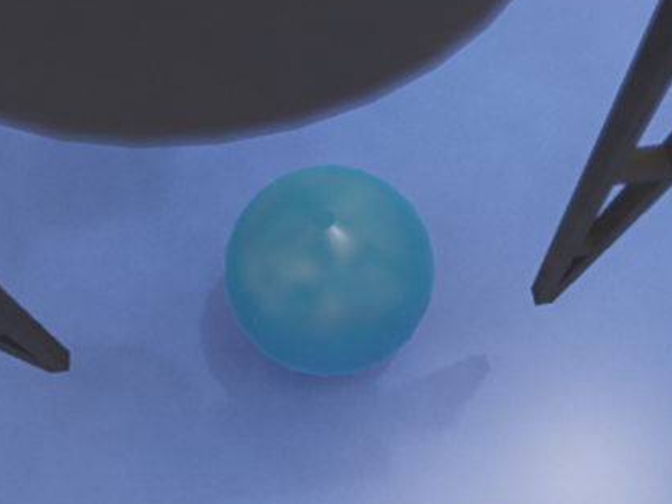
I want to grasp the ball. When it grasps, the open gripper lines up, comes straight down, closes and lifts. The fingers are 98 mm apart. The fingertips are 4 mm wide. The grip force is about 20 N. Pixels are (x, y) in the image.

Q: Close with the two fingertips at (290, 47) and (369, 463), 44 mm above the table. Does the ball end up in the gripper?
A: No.
